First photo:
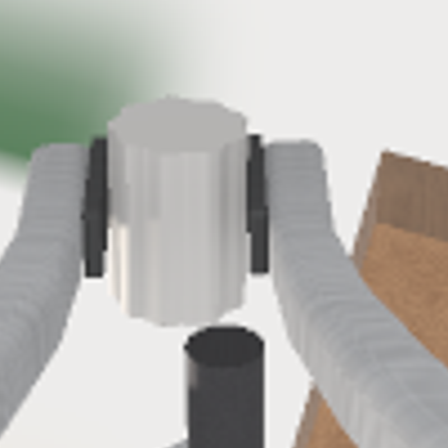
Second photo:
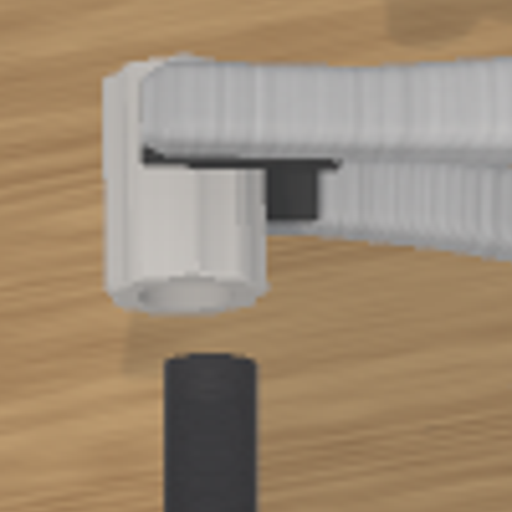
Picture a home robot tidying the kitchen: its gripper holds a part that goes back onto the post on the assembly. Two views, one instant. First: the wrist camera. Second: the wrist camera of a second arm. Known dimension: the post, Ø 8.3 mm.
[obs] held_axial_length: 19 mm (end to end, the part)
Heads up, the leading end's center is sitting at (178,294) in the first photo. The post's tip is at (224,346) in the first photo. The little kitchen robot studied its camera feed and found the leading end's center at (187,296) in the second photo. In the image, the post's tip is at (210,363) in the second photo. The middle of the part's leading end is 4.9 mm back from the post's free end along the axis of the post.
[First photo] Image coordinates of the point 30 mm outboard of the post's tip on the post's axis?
(220,79)
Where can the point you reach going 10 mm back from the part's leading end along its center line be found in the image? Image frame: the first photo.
(178,207)
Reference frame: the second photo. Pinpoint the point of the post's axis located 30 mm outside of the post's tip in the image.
(211,37)
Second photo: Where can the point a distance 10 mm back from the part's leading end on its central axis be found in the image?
(183,185)
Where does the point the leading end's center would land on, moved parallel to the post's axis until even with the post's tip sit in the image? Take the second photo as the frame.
(186,351)
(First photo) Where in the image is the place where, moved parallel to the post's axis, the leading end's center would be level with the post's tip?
(179,334)
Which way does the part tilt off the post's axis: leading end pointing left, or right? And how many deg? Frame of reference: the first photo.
1.6° left
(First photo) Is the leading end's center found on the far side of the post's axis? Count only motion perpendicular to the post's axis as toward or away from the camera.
Yes
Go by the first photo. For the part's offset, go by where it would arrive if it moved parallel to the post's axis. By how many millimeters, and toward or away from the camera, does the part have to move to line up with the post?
2.4 mm toward the camera.
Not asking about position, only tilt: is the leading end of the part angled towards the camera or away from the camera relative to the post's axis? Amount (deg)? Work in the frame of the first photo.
1.7° towards
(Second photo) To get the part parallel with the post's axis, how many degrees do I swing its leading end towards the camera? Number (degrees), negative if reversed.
-1.5
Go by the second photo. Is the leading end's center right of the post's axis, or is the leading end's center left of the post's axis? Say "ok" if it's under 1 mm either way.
Left
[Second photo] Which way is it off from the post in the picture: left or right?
Left
